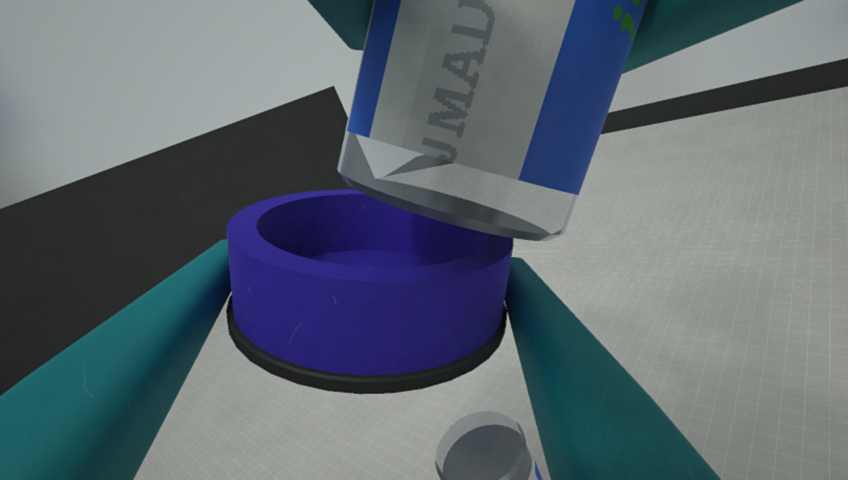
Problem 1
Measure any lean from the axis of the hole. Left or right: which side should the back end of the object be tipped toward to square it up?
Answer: Left

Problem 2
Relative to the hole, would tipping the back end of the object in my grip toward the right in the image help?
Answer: No

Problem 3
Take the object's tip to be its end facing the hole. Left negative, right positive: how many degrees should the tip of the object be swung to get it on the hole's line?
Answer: 10°

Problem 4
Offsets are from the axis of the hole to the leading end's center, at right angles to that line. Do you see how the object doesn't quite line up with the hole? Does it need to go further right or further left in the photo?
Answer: It needs to go further left.

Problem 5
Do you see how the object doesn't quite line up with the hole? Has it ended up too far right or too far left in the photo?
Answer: It's ended up too far right.

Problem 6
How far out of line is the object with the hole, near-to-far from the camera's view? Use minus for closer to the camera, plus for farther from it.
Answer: -8 mm

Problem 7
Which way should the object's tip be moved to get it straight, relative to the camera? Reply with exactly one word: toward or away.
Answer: away

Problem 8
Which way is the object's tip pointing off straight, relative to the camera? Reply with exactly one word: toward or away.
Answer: toward
